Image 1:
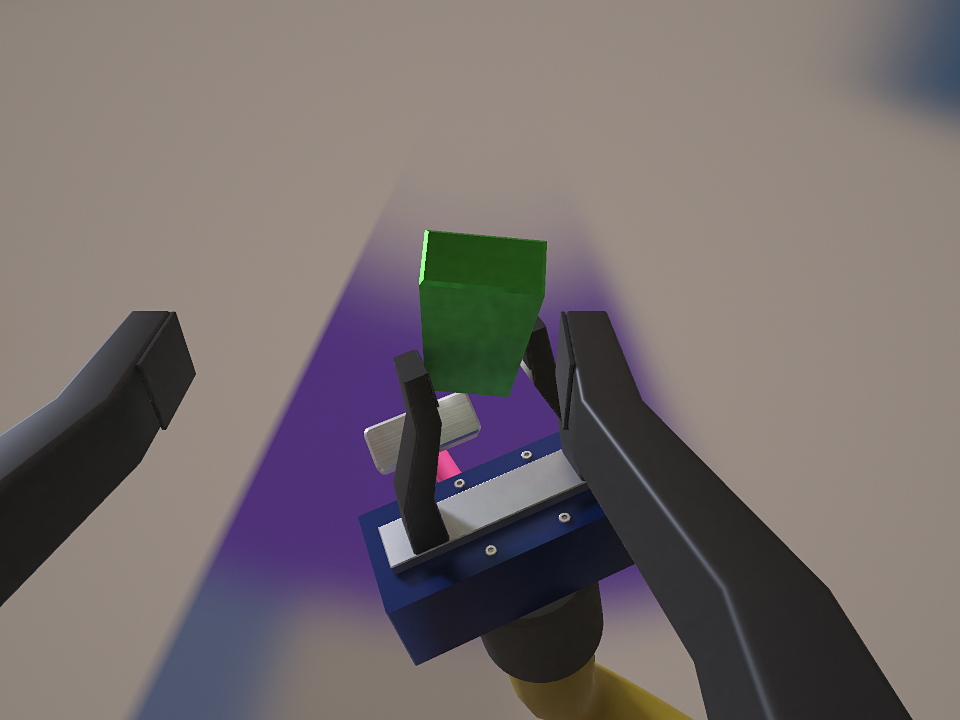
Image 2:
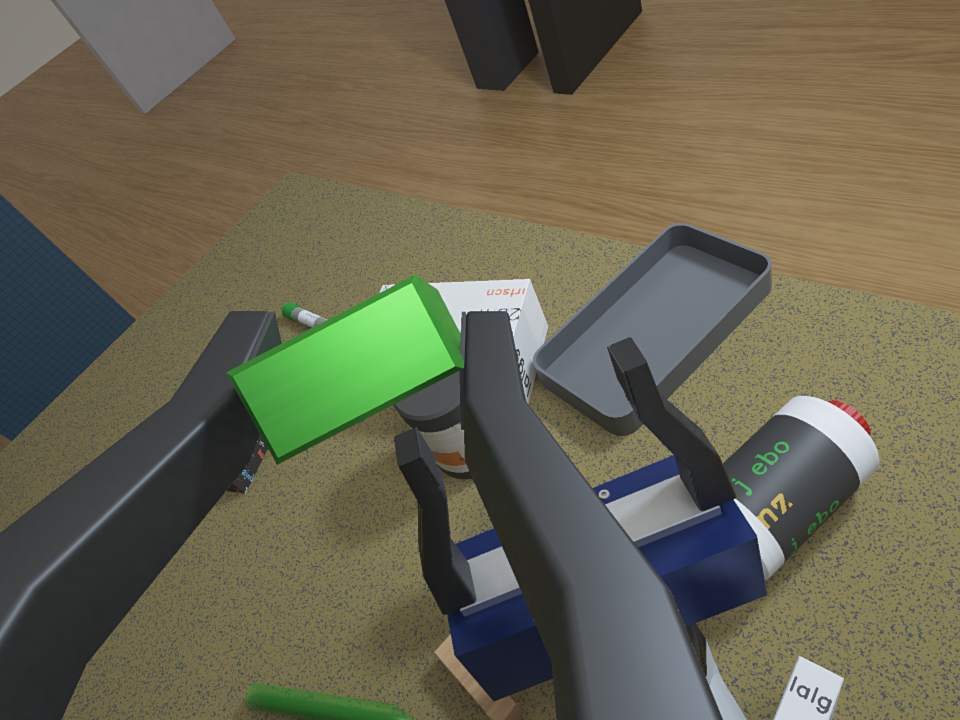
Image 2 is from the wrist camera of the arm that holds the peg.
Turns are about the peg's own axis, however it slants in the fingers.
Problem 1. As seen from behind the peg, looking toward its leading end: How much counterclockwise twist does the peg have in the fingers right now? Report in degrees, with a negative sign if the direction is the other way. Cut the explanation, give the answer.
+27.3

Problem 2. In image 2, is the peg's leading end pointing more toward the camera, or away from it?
Away

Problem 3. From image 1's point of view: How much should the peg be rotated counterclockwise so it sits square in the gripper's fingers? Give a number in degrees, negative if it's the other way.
+27.3

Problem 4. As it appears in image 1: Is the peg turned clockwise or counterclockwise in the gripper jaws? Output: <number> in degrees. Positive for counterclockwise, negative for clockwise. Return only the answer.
-27.3
